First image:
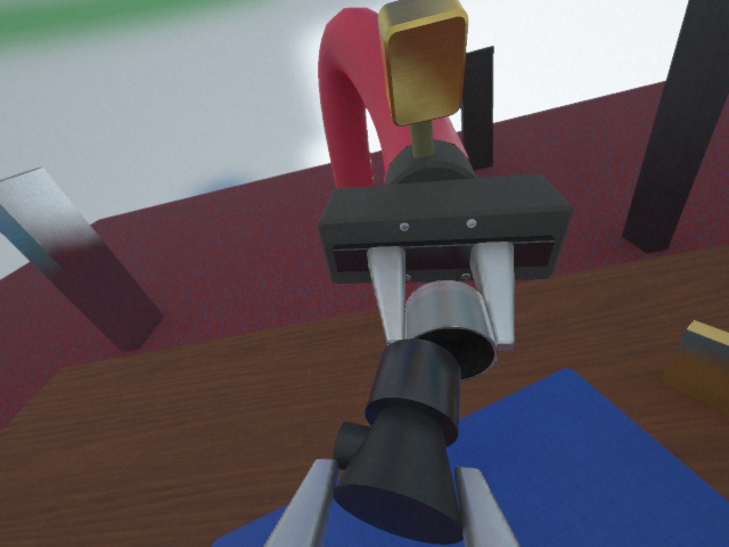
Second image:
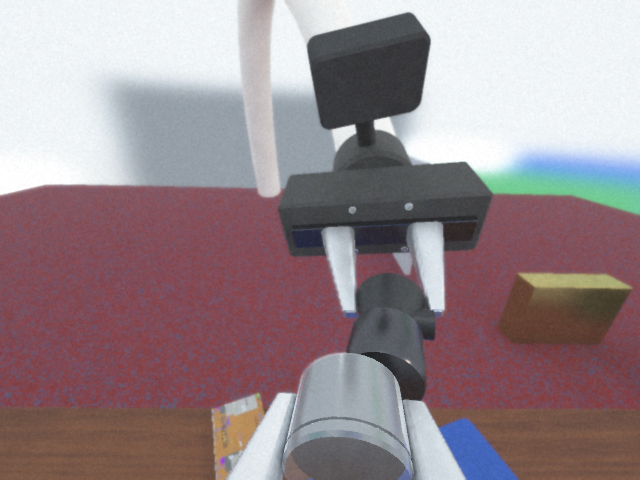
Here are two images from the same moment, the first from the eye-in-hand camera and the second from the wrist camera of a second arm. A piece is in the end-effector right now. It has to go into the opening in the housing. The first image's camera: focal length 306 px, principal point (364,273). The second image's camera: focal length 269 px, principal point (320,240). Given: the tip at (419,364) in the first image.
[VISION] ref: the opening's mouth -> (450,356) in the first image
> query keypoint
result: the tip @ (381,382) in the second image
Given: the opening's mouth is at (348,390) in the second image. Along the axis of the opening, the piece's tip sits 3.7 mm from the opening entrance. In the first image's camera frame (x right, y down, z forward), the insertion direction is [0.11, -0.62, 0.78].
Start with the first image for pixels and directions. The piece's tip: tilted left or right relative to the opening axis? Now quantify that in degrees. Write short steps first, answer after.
Tip at (419,364)
30 mm back along its center line: (406,445)
If it were straight, that would be at (422,449)
The difference has a component of 16.1 px left
At about 3.34 px/mm, that's 16.1 / 3.34 = 4.8 mm
Its rear end leans asin(4.8 / 30) = 9° that way, so its tip points right
Answer: right, 9 degrees

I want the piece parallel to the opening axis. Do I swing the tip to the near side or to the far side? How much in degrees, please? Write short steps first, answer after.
If it were straight, the piece would be seen about 55° from end-on
It's seen about 54° from end-on
Its rear end leans 55 - 54 = 1° to the near side, so its tip points to the far side
Answer: near side, 1 degree
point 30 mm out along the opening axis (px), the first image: (460,438)
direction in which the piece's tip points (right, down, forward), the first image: [0.27, -0.59, 0.76]
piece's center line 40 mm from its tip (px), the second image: (388,312)
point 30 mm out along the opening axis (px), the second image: (350,331)
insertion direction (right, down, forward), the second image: [-0.13, 0.37, -0.92]
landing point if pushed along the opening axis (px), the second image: (382,392)
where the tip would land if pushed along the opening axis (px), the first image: (419,356)
